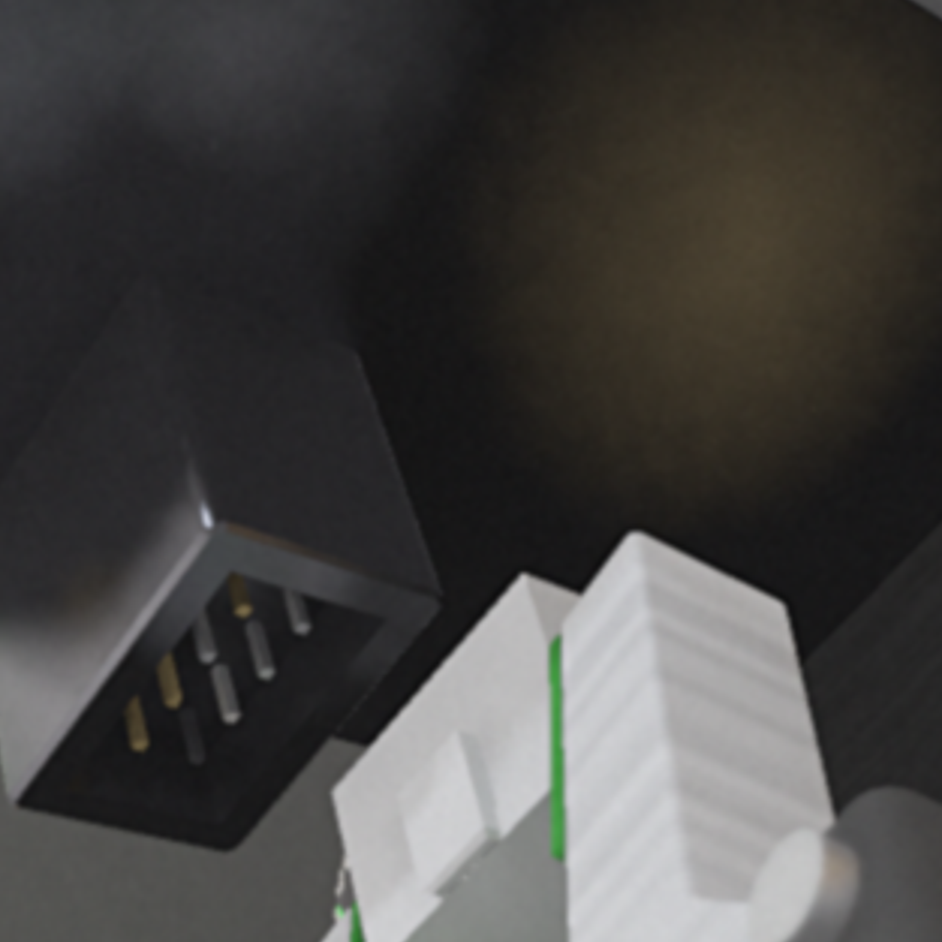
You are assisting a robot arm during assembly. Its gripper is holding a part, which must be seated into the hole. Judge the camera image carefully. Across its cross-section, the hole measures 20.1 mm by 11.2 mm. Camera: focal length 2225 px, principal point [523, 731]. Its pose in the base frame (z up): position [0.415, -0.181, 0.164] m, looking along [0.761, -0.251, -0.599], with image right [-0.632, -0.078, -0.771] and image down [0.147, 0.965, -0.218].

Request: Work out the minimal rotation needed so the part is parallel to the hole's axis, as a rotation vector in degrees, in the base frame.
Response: [-3, -2, 0]
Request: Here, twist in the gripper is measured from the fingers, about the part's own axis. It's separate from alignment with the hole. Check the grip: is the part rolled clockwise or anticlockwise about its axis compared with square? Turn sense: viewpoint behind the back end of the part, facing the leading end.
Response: clockwise
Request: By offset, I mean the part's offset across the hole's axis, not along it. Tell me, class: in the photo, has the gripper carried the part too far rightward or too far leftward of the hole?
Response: It has carried it too far rightward.
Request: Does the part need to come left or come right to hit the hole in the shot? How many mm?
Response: Left, 16 mm
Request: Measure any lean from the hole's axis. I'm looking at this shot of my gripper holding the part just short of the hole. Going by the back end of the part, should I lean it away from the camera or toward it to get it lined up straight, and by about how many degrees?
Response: Away from the camera, 2°
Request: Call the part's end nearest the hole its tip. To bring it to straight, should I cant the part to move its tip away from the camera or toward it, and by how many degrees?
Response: Tip toward the camera, 2°
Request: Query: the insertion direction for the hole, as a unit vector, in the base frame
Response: [0.53, -0.85, 0.00]
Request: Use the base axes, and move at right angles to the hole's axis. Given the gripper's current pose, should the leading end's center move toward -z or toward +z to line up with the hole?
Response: +z
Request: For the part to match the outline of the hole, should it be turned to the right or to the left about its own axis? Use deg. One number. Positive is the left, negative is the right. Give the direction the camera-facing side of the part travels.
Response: 0
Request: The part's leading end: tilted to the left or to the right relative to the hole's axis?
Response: right
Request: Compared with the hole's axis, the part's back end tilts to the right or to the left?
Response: left
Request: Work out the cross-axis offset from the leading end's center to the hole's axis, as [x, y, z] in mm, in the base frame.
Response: [9.0, 5.7, 11.5]
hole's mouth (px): [224, 705]
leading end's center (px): [496, 708]
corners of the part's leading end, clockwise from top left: [522, 570], [666, 626], [473, 830], [331, 787]
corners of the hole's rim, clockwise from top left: [230, 570], [388, 618], [219, 824], [65, 789]
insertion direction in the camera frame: [-0.27, -0.74, 0.62]
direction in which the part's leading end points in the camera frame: [-0.23, -0.73, 0.64]
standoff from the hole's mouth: 6 mm
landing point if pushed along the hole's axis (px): [470, 636]
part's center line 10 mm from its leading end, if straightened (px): [542, 836]
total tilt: 3 degrees
